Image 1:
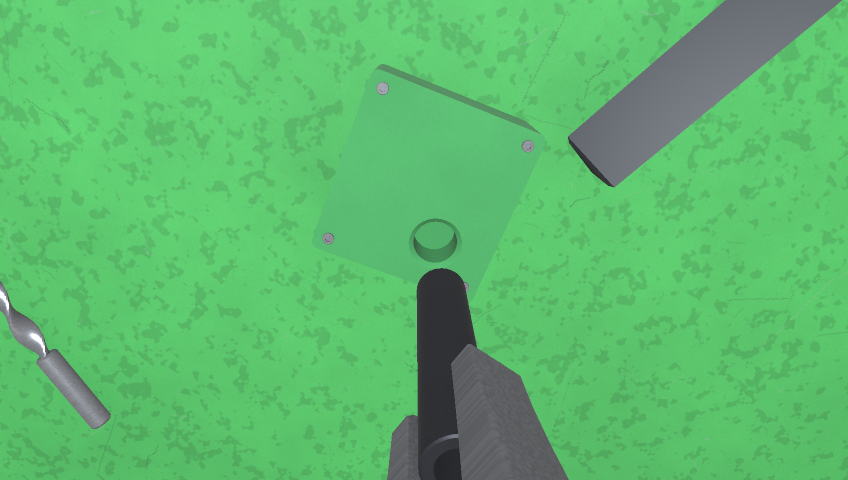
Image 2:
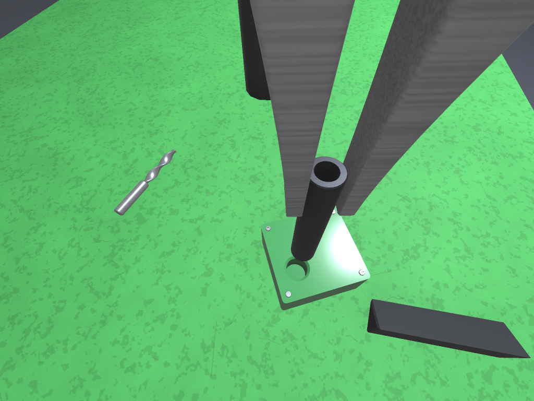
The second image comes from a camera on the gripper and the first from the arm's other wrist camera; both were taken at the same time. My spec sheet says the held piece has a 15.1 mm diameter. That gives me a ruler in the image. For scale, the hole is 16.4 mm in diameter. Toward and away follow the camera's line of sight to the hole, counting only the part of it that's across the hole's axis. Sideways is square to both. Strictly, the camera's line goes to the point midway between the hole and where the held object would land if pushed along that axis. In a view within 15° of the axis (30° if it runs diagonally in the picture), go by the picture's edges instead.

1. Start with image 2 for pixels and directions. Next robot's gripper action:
It's lined up and straight, so slide it straight in.
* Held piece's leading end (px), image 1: (441, 290)
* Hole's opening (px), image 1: (435, 243)
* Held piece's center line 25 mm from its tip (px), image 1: (445, 329)
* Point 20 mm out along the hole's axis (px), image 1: (437, 264)
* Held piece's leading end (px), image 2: (302, 249)
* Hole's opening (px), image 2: (296, 268)
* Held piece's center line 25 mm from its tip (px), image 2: (307, 233)
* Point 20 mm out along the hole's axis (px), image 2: (299, 259)
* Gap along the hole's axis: 41 mm
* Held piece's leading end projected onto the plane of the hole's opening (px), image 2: (296, 268)
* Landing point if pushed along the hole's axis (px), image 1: (436, 244)
